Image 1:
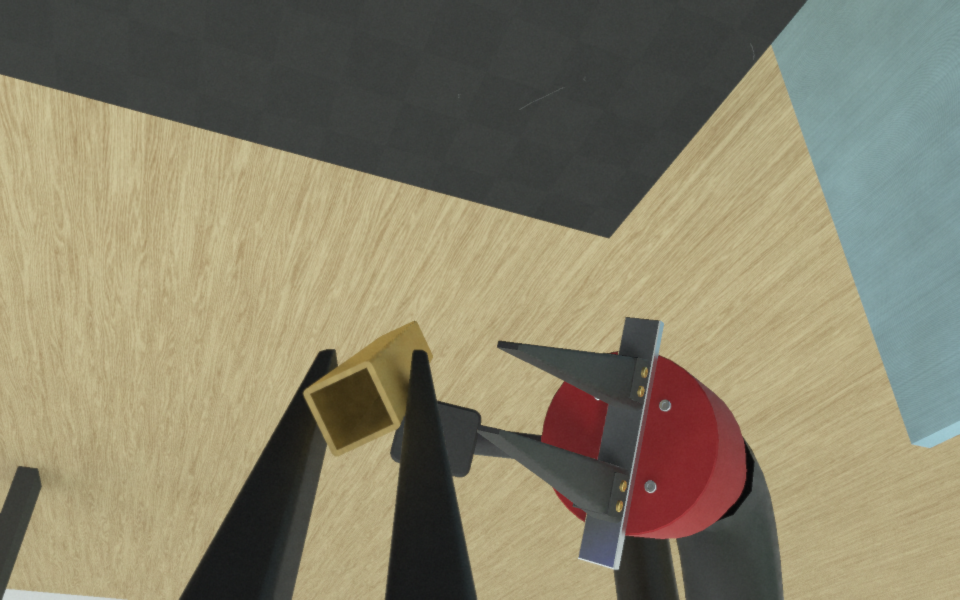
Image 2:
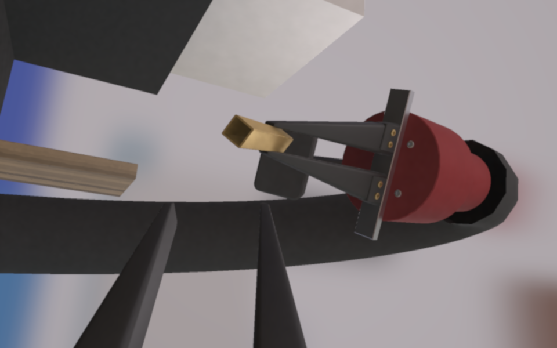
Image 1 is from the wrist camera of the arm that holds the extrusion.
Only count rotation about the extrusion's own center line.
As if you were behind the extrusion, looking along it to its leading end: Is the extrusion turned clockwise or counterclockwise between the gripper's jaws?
Counterclockwise
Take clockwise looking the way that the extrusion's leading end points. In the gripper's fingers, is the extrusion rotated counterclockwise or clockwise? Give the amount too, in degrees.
Counterclockwise, 25°
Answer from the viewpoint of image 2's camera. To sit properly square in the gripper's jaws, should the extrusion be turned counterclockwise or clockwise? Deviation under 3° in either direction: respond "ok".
Counterclockwise
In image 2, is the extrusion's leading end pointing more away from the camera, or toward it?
Toward
